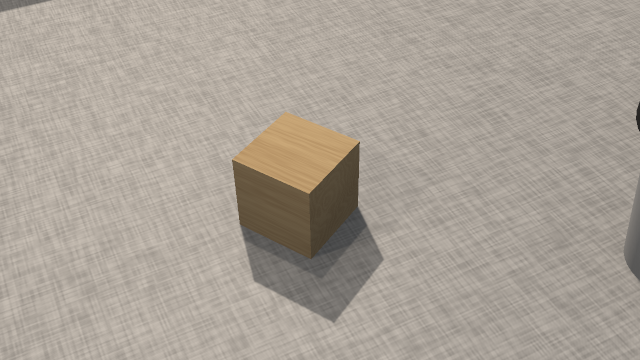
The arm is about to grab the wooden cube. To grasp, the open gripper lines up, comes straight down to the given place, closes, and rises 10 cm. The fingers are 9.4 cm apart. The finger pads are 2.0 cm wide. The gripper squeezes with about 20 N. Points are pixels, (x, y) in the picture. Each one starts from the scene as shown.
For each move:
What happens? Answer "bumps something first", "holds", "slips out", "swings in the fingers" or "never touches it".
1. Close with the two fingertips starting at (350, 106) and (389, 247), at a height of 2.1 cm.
slips out
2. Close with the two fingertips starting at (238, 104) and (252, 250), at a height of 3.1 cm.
slips out
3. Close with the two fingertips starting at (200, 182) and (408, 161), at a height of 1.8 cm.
holds
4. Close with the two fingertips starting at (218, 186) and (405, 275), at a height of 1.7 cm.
holds
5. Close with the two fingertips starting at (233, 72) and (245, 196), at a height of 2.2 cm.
bumps something first
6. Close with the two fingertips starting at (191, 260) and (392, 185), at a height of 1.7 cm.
slips out
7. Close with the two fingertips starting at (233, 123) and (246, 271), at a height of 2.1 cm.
slips out
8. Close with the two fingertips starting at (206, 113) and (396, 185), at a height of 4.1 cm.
never touches it
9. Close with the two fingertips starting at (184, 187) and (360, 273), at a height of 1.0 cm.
holds
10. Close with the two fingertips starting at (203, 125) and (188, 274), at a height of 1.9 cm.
never touches it
